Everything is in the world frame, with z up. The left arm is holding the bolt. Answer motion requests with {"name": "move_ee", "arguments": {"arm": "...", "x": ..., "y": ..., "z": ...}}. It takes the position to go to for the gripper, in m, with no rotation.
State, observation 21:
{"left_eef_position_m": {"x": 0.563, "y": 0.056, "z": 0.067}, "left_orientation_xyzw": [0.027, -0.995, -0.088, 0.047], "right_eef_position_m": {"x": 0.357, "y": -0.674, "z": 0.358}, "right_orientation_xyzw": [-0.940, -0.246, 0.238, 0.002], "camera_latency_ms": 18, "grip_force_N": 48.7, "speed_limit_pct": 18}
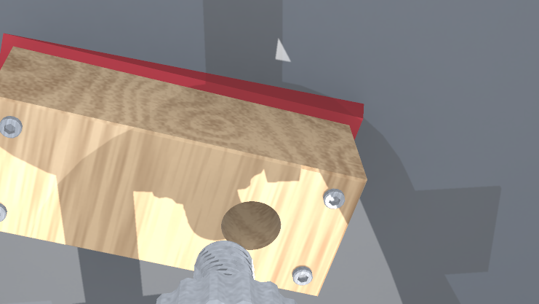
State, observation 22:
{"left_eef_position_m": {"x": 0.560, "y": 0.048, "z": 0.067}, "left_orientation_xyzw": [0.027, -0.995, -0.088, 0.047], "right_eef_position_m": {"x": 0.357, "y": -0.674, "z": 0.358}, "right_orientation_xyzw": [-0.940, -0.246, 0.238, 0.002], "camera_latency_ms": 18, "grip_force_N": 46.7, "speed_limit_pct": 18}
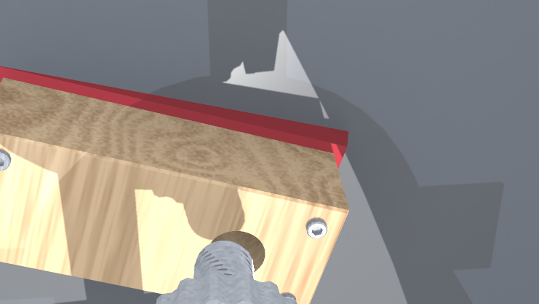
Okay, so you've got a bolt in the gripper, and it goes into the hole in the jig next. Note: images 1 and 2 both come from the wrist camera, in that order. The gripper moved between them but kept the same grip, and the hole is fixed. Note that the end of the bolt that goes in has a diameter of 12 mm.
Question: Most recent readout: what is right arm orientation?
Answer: [-0.940, -0.246, 0.238, 0.002]
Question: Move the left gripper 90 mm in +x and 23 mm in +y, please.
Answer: {"name": "move_ee", "arguments": {"arm": "left", "x": 0.650, "y": 0.071, "z": 0.067}}
